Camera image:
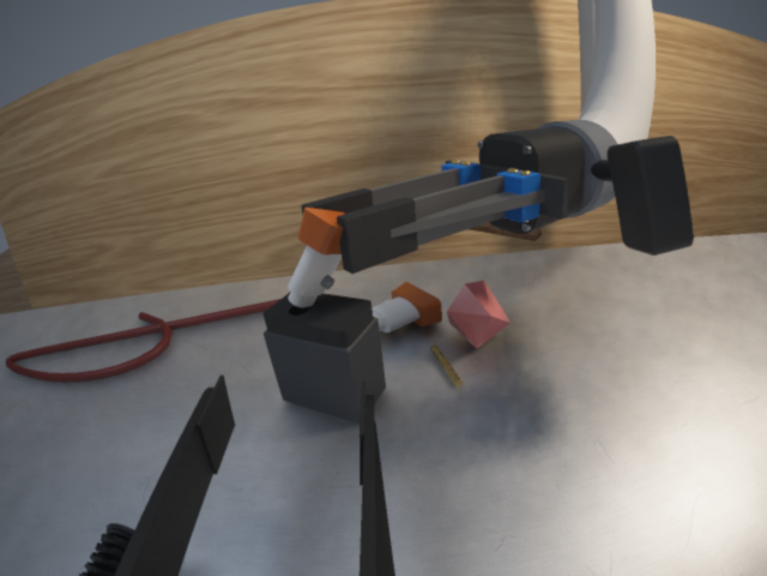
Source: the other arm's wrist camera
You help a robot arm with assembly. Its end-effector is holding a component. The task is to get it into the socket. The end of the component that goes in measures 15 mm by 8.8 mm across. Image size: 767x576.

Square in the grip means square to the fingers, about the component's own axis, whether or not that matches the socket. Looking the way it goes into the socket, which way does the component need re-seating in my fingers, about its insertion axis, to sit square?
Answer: Clockwise
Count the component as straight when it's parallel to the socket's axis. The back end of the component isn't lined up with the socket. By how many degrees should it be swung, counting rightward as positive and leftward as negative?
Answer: -34°
